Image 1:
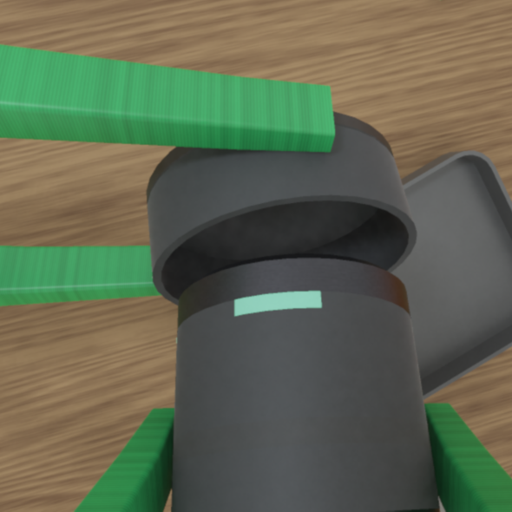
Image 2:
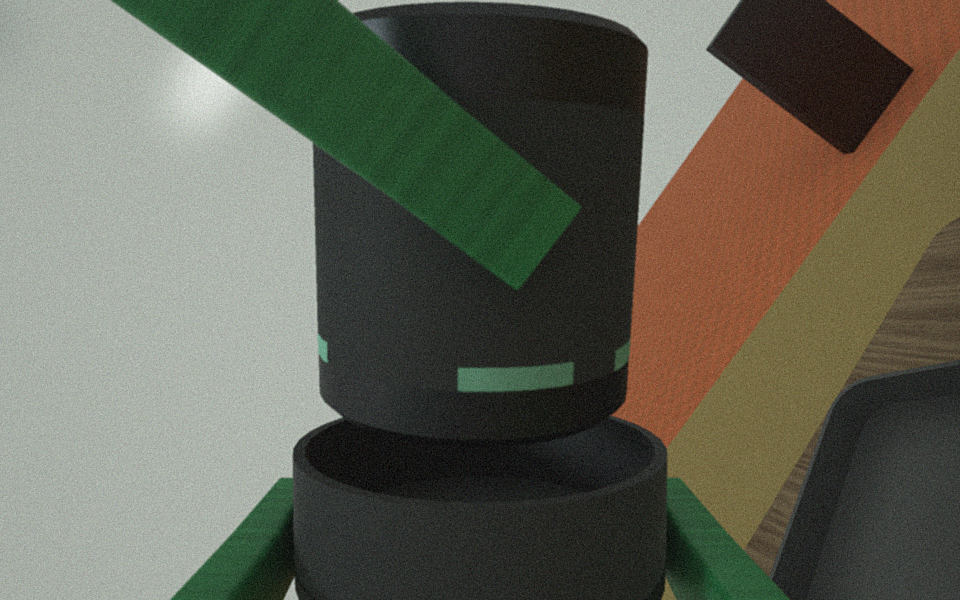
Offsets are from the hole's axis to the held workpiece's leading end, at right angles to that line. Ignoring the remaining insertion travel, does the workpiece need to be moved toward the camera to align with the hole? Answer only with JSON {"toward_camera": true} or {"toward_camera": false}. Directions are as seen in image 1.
{"toward_camera": false}

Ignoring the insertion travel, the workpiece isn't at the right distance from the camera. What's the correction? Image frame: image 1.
Move it farther from the camera.

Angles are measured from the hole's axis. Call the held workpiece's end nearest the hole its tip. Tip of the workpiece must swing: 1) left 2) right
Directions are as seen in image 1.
1
